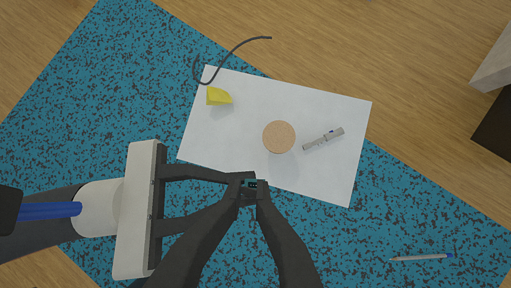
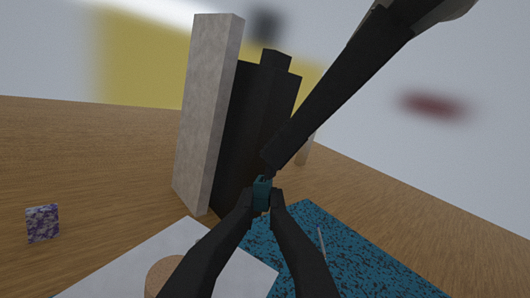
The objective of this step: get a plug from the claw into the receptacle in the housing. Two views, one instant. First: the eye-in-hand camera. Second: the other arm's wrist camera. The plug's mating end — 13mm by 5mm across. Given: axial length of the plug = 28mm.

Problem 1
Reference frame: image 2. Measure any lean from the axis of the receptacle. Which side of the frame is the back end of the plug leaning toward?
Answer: Right
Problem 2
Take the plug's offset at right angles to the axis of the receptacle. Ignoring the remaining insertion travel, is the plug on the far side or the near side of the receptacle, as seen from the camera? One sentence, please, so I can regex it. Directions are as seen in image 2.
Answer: It is on the near side.
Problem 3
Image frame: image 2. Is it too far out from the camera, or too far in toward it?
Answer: Too far in toward the camera, 5.2 mm.
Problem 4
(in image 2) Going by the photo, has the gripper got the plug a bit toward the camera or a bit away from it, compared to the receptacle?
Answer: A bit toward the camera, 5.2 mm.
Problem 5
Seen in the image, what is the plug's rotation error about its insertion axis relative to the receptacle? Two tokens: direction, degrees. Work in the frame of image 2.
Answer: clockwise 14
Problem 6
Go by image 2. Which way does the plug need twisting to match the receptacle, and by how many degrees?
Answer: Counterclockwise, 14°
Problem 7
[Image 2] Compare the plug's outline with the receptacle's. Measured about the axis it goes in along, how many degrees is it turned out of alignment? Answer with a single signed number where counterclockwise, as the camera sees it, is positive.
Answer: -14 degrees
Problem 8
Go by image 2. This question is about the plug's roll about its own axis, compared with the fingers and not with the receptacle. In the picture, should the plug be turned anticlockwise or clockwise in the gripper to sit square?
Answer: anticlockwise
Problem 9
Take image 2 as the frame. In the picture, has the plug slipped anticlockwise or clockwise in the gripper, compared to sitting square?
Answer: clockwise
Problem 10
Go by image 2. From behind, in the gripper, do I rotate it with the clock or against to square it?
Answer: against
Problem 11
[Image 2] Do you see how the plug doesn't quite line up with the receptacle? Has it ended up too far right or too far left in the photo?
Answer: It's ended up too far right.
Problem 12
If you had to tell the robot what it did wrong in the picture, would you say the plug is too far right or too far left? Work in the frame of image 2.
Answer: I'd say it's too far right.
